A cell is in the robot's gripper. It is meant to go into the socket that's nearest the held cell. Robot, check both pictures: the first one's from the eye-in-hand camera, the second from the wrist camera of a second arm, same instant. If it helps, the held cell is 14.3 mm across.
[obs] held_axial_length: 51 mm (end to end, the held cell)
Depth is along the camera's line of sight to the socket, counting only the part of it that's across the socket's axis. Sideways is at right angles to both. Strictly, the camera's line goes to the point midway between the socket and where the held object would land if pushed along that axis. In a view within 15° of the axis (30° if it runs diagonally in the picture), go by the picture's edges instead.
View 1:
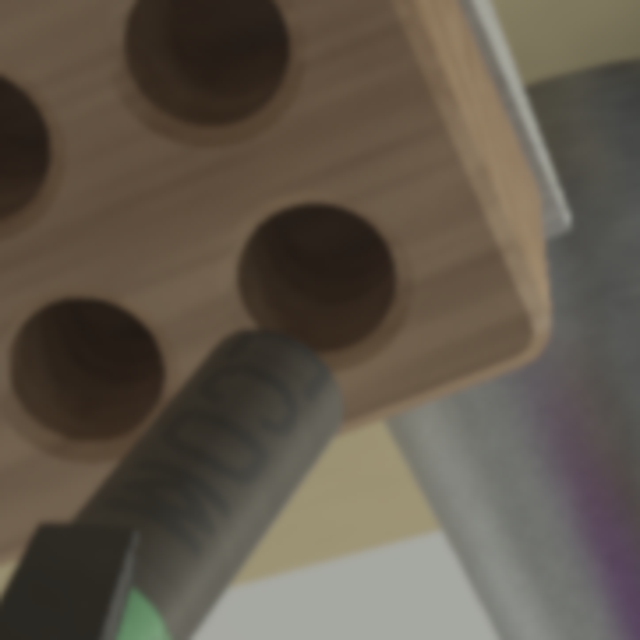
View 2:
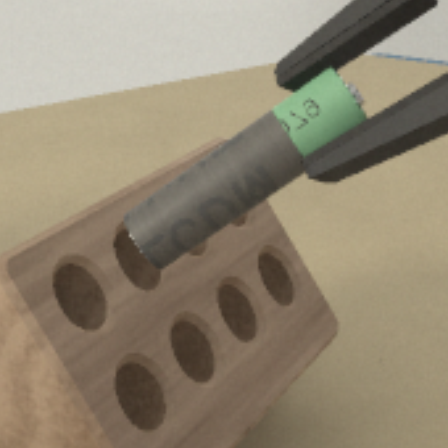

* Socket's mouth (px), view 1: (315, 284)
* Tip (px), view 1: (276, 390)
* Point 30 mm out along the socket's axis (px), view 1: (292, 395)
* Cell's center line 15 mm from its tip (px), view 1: (207, 479)
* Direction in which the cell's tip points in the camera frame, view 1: [0.35, -0.54, 0.76]
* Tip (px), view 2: (141, 242)
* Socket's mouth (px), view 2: (85, 294)
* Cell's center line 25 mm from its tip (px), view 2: (242, 173)
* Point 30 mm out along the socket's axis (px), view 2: (187, 235)
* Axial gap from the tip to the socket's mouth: 17 mm
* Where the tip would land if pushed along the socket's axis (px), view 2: (88, 274)
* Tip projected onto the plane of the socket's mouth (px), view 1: (290, 328)

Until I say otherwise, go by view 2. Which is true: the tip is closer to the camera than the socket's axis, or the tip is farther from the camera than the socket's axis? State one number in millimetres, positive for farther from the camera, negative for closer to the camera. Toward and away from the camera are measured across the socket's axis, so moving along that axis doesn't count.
+4

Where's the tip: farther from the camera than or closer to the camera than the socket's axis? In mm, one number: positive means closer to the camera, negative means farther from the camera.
-4

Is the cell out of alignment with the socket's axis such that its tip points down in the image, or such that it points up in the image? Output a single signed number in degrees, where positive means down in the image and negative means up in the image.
+4

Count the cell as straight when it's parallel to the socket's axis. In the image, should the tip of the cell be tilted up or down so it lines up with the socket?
up

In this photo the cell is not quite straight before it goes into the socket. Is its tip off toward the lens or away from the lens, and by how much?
Toward the lens, 23°

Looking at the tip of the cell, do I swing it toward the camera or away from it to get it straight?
Away
